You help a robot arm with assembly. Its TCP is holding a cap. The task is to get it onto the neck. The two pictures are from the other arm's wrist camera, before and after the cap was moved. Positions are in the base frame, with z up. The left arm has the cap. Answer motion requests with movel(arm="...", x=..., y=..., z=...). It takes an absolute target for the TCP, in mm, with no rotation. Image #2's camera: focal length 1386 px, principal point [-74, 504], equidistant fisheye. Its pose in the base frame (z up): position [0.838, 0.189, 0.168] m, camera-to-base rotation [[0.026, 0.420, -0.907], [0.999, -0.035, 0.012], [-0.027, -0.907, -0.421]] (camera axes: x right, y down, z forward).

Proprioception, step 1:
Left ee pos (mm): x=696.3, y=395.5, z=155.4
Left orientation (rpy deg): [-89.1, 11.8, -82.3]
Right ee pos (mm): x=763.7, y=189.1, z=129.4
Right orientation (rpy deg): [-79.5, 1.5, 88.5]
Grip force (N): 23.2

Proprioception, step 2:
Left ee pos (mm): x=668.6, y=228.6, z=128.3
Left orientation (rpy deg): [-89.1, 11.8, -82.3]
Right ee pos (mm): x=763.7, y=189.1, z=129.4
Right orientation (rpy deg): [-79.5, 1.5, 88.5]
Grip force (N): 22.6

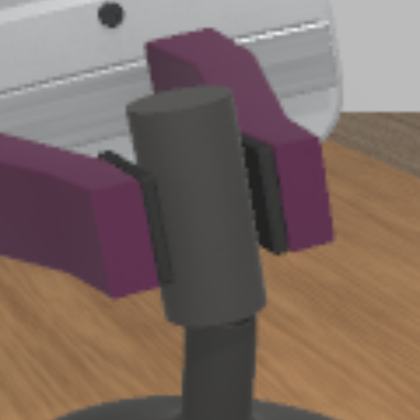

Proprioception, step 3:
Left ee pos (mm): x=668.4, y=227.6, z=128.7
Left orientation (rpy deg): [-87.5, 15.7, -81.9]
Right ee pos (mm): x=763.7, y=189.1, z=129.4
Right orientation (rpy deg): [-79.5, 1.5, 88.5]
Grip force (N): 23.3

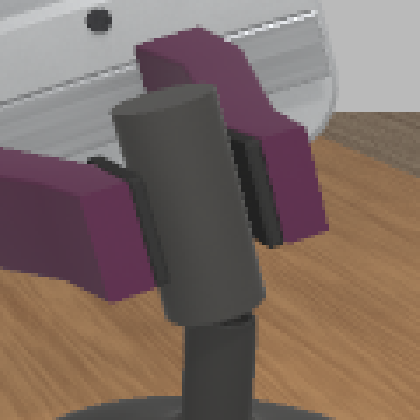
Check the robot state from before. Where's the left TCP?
x=668.4, y=227.6, z=128.7
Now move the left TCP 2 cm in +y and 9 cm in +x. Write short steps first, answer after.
Now at x=668.4, y=227.6, z=128.7
Move by x=90.0, y=20.0, z=0.0
x: 668.4 + 90.0 = 758.4
y: 227.6 + 20.0 = 247.6
z: 128.7 + 0.0 = 128.7
=> movel(arm="left", x=758.4, y=247.6, z=128.7)
